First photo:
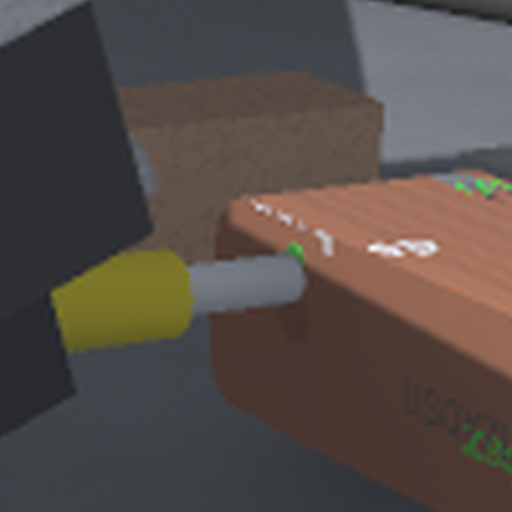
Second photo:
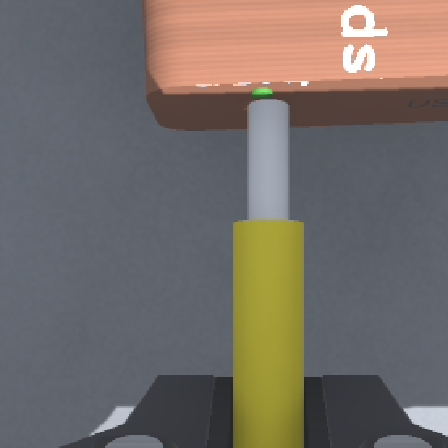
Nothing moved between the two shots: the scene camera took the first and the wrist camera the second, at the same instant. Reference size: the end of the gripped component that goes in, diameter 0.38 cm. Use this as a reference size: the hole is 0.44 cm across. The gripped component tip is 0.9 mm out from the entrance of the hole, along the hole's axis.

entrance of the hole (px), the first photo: [292, 317]
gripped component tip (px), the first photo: [291, 277]
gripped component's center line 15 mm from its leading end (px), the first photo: [128, 298]
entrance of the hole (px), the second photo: [262, 105]
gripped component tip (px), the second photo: [268, 104]
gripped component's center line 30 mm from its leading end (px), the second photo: [268, 418]
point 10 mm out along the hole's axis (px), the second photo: [265, 206]
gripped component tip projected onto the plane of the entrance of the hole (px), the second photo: [268, 95]
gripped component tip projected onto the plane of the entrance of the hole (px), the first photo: [299, 276]
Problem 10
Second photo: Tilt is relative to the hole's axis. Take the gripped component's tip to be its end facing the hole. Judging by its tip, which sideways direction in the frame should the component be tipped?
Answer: Left
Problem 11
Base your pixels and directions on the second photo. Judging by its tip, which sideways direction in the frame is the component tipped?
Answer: Right
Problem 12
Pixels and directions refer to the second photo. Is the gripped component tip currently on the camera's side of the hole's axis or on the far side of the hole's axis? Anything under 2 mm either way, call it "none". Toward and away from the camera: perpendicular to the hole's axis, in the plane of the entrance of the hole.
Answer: camera's side
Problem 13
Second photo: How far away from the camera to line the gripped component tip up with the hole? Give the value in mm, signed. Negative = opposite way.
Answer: 3.6
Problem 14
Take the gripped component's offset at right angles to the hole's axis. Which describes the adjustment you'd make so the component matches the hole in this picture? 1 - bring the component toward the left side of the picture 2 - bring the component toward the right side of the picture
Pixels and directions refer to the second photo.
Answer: 1
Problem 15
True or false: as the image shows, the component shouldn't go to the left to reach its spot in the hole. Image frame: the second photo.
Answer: False
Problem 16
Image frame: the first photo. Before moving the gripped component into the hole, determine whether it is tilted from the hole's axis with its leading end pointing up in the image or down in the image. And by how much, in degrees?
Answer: 0°
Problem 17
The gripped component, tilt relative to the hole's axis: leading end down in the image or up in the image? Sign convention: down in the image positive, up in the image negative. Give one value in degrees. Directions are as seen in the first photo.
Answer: 0
